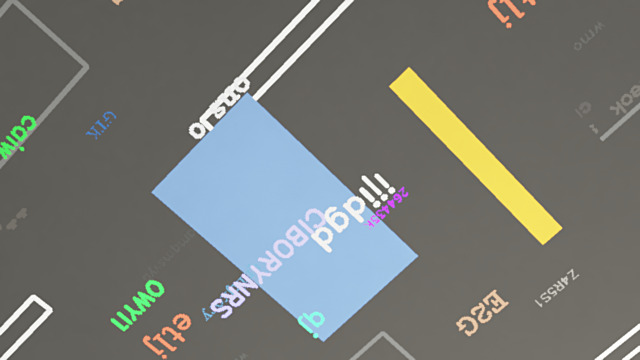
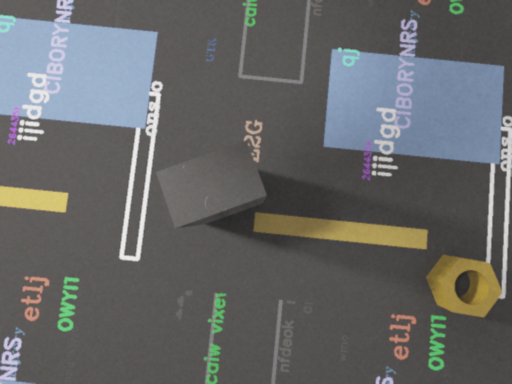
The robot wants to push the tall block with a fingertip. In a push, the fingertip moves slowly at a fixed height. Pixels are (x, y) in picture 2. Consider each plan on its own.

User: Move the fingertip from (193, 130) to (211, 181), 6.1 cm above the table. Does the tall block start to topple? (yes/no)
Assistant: yes

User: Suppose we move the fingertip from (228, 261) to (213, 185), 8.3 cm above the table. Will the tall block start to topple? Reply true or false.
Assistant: true

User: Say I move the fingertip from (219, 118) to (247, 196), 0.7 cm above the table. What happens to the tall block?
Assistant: It slides, and turns clockwise by about 35° (seen from above).
